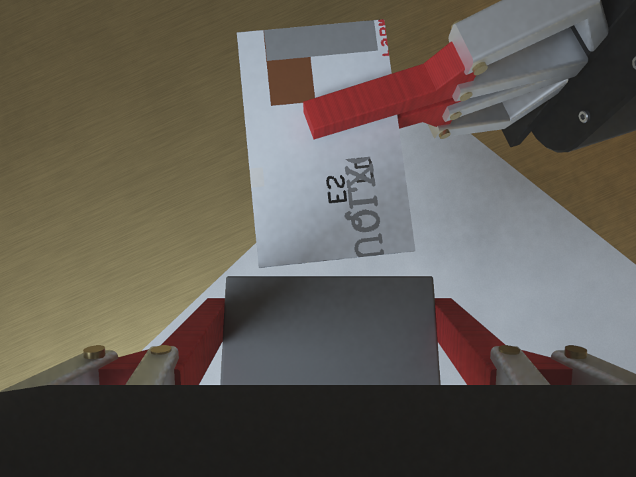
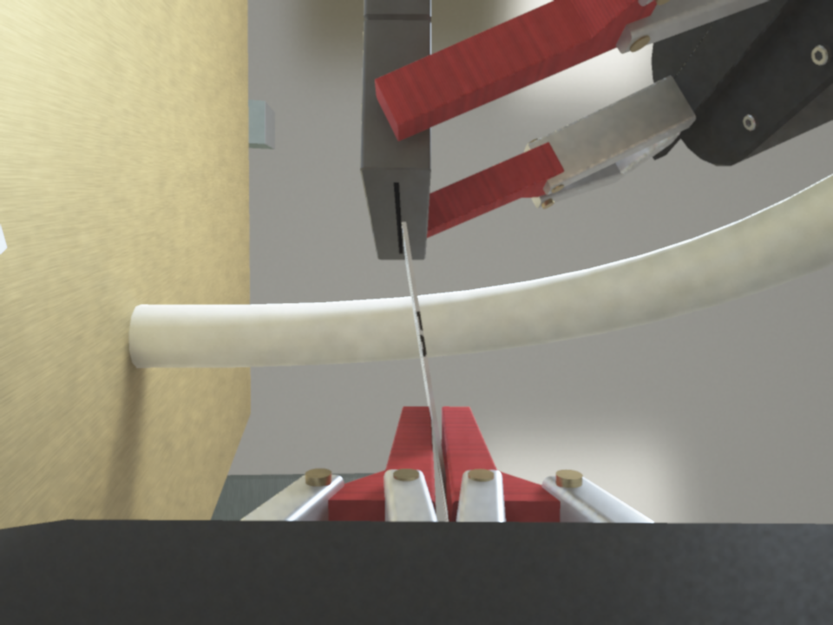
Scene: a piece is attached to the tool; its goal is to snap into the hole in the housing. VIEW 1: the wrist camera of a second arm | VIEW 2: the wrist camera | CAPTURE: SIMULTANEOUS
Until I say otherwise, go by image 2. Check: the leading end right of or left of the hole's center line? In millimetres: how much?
1.8 mm right
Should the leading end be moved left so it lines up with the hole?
Yes
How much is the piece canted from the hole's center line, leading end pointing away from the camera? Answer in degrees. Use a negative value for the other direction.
-6
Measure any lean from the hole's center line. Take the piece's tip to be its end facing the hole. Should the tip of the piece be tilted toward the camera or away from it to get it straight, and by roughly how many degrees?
Away from the camera, 6°
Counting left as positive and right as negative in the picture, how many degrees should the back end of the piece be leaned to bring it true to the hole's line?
9°
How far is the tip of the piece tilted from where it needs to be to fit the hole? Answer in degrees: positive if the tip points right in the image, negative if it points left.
-9°
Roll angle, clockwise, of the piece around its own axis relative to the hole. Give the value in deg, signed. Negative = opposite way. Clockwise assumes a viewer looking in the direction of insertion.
-1
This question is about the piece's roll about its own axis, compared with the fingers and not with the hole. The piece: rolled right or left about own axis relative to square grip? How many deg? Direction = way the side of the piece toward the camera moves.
1 deg right
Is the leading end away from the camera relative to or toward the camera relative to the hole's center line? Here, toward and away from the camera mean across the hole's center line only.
Toward
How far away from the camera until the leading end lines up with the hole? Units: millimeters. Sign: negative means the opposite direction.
+2.9
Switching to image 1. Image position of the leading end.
(337, 259)
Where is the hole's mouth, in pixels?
(329, 280)
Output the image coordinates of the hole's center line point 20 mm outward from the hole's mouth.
(328, 225)
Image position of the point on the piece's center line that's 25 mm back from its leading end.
(329, 188)
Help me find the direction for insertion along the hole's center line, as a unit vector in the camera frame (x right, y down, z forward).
[0.00, 0.96, -0.29]
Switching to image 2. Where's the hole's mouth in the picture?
(399, 223)
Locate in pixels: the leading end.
(405, 245)
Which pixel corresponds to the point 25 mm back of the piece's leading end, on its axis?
(420, 341)
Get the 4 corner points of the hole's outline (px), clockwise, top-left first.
(393, 184), (399, 184), (403, 252), (398, 252)
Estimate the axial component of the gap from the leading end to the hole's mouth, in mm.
6.9
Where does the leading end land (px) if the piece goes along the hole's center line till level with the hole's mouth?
(405, 220)
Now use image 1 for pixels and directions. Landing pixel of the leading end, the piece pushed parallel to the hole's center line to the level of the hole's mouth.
(337, 279)
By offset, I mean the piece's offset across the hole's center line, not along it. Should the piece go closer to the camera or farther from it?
Farther
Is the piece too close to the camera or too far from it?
Too close
